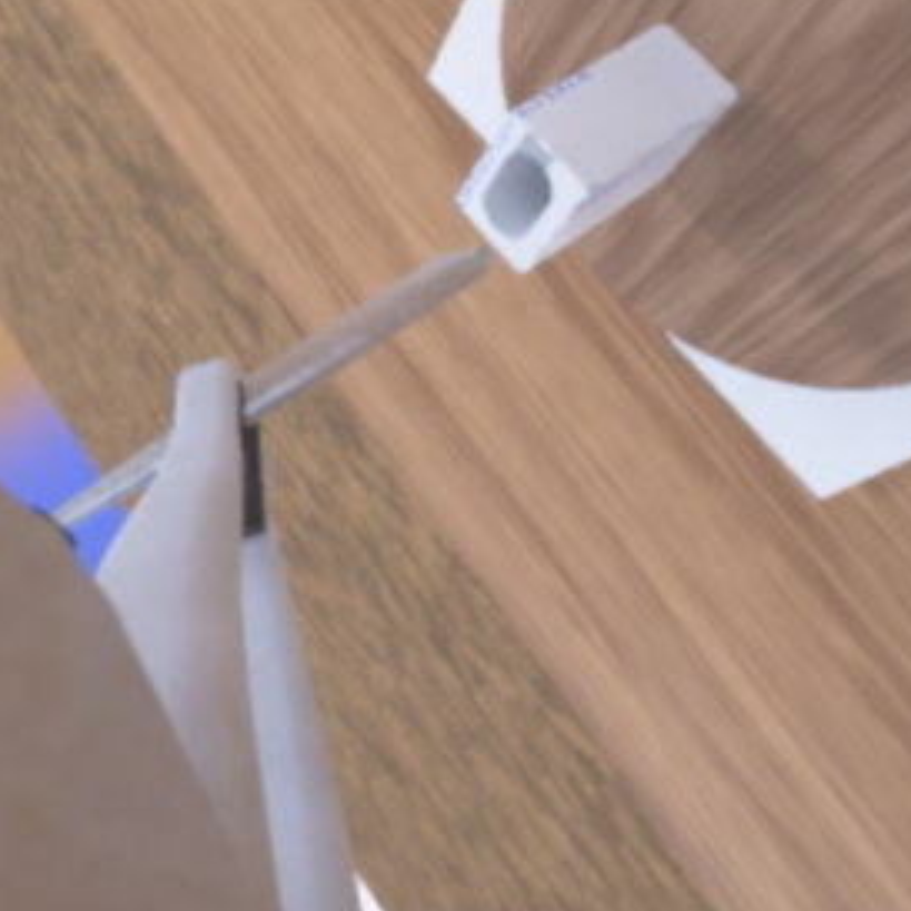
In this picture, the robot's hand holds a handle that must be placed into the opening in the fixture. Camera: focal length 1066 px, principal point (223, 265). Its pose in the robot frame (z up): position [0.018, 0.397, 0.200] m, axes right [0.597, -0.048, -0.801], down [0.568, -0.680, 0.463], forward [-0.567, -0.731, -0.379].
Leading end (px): (476, 256)
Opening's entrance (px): (516, 197)
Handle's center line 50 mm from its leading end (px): (257, 396)
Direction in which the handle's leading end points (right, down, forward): [0.82, -0.48, 0.32]
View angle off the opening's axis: 53°
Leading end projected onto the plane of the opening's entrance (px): (535, 218)
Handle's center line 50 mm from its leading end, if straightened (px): (263, 394)
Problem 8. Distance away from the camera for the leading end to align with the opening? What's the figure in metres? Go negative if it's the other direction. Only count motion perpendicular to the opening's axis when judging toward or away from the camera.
0.0014
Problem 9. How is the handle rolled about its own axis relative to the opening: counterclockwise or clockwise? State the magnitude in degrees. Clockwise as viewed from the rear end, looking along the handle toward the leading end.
Clockwise, 26°
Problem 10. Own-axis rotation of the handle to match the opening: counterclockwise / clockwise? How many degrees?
Counterclockwise, 26°
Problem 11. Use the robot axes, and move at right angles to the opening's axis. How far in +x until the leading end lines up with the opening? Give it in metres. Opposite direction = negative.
-0.0053
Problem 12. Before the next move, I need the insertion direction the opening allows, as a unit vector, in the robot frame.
[0.00, 0.00, -1.00]
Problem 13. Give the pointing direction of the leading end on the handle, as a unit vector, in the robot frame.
[0.03, 0.05, -1.00]
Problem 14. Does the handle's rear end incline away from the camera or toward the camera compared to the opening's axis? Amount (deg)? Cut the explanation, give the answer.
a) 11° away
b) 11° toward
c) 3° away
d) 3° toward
c
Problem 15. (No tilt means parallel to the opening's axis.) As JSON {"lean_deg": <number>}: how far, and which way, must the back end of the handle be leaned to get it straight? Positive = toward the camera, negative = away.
{"lean_deg": 3}
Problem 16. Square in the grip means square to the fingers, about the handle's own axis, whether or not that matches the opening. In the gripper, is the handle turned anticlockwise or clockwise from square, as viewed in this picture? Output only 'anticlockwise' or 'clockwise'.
anticlockwise
